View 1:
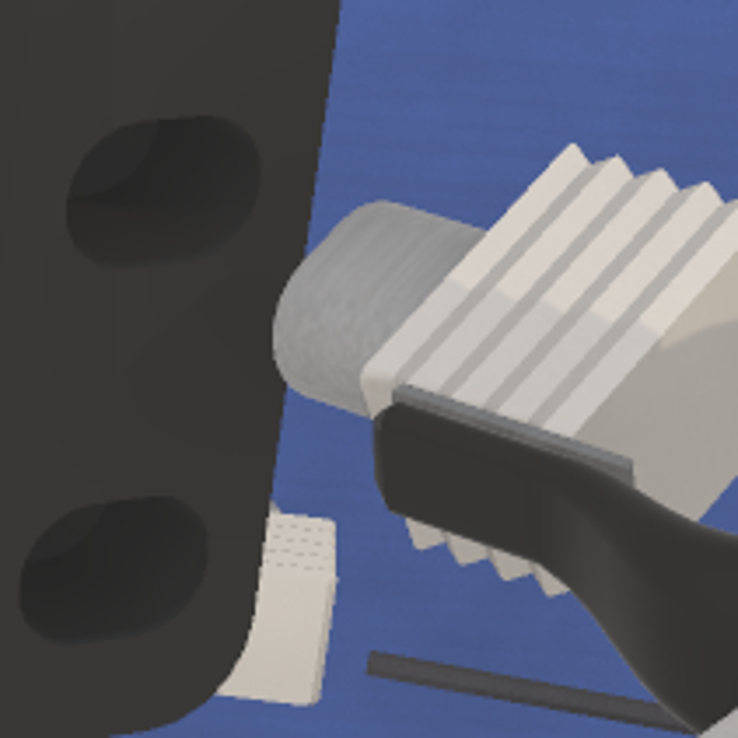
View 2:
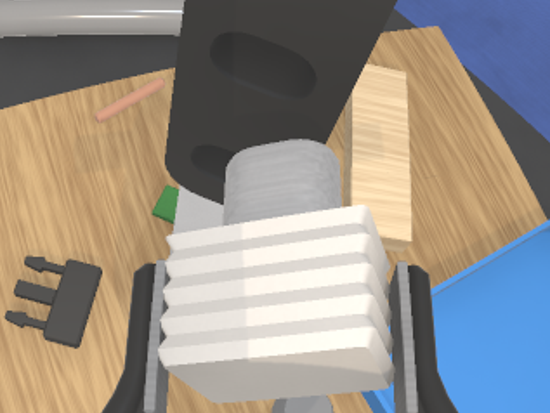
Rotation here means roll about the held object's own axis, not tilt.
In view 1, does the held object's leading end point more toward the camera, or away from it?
away
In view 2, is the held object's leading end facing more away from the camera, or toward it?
away
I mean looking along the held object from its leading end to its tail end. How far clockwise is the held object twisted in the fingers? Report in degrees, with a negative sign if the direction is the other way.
17
